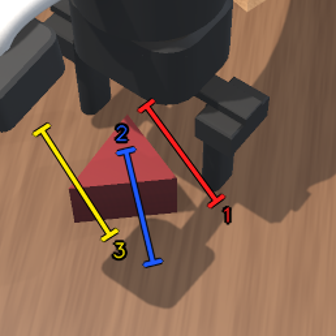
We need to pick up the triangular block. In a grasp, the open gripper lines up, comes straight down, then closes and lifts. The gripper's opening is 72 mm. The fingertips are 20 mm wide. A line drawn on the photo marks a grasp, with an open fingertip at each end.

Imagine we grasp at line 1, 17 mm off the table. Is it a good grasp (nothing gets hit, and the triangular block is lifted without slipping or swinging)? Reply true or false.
false
